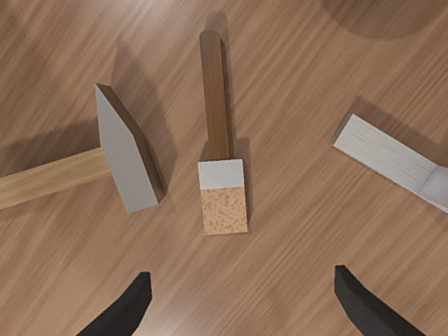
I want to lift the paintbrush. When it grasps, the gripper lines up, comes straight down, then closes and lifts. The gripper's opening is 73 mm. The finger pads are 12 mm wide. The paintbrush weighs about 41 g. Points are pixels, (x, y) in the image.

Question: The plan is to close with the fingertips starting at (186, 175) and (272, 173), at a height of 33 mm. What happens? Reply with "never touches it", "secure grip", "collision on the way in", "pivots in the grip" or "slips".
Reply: never touches it
